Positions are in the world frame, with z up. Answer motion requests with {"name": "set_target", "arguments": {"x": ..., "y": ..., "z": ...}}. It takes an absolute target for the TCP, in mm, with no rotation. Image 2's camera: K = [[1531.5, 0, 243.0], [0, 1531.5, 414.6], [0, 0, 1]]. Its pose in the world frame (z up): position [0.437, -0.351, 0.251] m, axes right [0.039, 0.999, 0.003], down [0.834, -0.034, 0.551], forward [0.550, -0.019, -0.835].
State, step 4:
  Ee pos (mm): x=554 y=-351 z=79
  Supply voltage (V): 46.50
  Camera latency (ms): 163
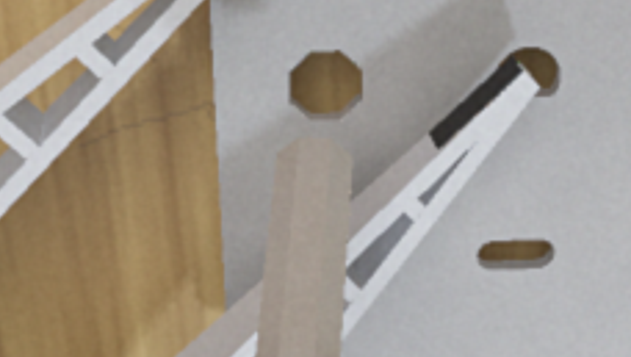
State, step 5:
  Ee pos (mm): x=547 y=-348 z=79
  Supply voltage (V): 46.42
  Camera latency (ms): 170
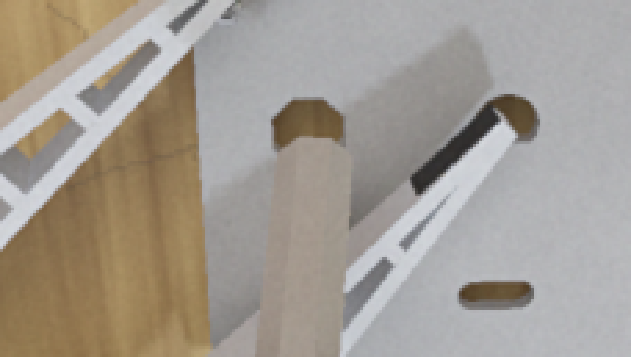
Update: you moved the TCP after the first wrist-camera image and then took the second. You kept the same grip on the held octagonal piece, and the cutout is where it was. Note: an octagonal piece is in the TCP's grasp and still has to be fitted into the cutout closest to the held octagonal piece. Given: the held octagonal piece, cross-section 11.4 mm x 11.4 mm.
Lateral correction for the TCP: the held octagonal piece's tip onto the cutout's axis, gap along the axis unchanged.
{"name": "set_target", "arguments": {"x": 552, "y": -348, "z": 79}}

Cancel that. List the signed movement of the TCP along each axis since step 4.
x=-7 y=3 z=0
